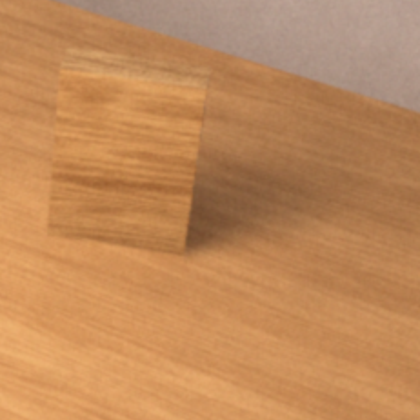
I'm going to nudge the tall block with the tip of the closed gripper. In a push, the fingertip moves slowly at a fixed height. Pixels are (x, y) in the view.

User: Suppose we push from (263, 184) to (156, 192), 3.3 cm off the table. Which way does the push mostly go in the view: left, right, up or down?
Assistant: left

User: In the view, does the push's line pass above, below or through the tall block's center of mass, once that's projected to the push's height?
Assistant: Below it

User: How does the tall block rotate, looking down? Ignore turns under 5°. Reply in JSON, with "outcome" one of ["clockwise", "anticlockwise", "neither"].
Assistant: {"outcome": "clockwise"}
